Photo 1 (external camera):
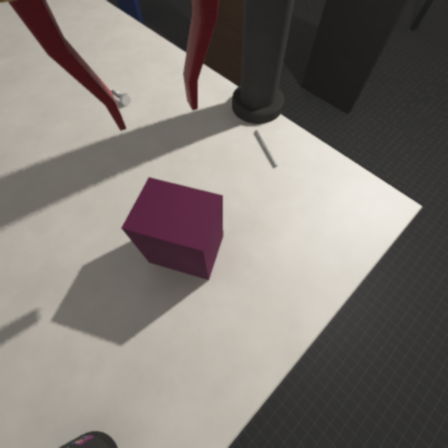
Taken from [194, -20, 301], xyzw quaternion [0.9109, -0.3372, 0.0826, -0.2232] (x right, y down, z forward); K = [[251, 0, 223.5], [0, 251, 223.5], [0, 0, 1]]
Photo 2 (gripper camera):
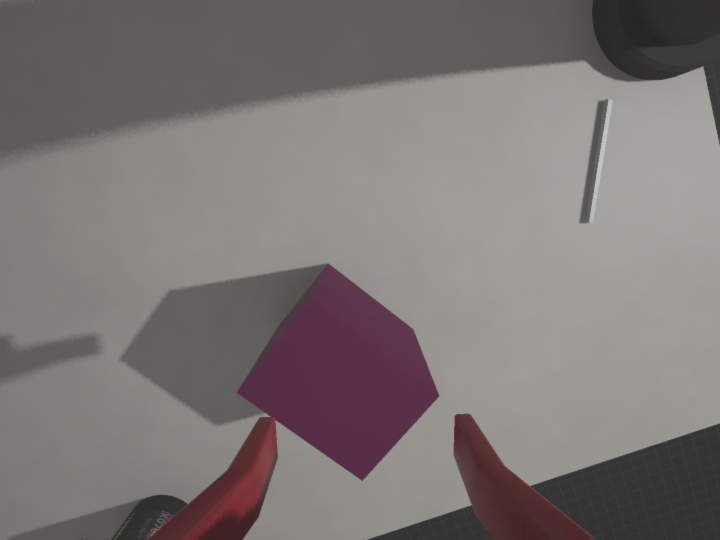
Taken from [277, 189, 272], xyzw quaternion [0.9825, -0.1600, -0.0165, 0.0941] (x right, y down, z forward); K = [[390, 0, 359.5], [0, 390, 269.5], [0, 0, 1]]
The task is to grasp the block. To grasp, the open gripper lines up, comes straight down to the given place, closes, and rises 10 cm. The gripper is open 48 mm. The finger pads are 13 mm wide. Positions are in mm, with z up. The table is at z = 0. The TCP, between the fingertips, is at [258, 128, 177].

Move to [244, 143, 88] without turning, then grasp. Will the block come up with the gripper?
No.
